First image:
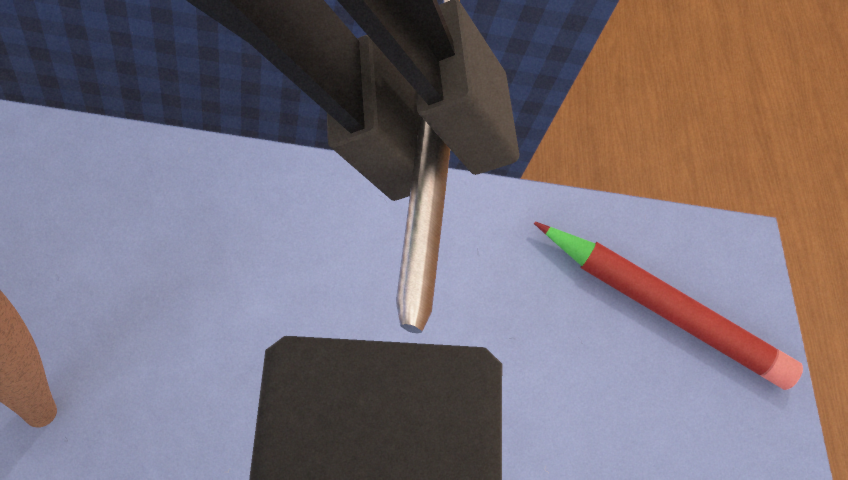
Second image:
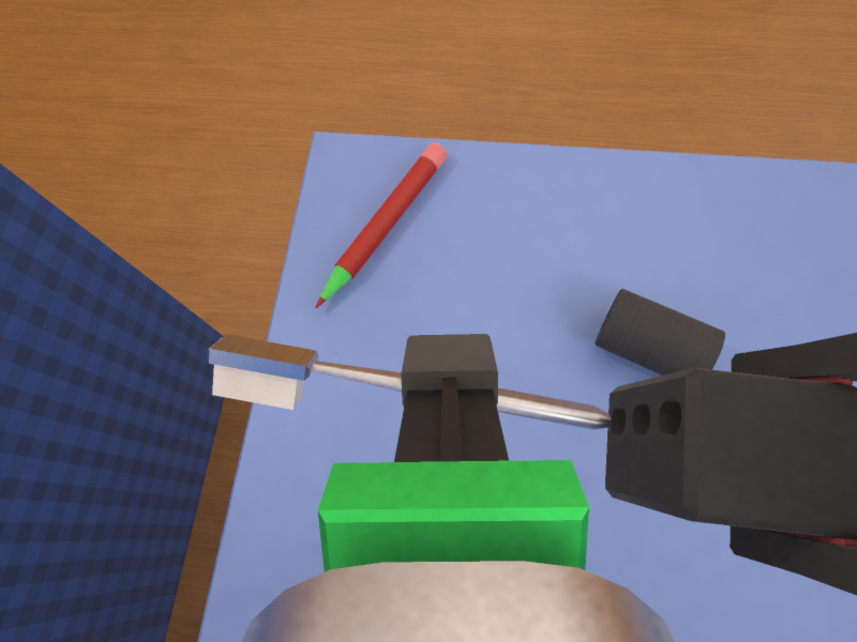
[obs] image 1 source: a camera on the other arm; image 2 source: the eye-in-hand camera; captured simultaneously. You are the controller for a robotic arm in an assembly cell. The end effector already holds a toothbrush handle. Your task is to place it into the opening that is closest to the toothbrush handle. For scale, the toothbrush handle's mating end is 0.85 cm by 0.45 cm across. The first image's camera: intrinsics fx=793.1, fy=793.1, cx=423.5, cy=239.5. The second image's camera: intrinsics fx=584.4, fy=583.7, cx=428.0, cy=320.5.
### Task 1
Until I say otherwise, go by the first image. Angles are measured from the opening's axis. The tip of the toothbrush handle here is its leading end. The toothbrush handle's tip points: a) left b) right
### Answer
a
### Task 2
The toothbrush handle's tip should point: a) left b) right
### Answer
b
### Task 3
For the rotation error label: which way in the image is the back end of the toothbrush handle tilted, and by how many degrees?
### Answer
Right, 4°
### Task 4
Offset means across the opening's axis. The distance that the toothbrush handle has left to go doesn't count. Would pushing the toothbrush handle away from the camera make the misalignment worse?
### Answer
No
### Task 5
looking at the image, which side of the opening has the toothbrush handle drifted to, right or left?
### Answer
left
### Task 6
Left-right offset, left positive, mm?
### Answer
1 mm
